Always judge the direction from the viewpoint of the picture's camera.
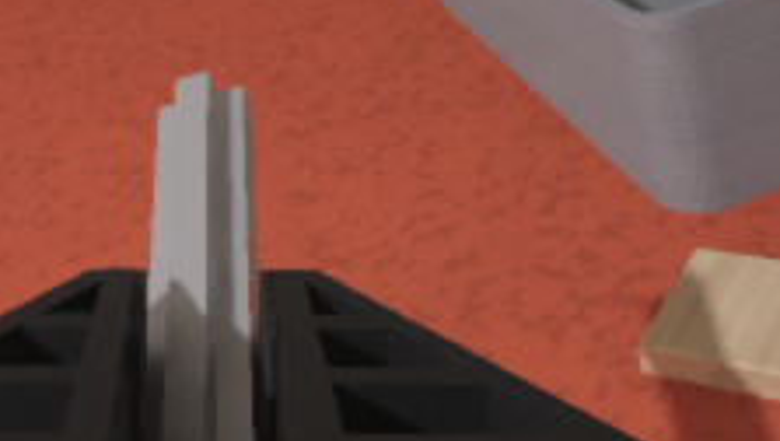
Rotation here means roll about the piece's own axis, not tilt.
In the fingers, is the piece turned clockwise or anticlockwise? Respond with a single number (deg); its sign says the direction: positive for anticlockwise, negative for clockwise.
18
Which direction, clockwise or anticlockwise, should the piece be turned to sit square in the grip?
Clockwise
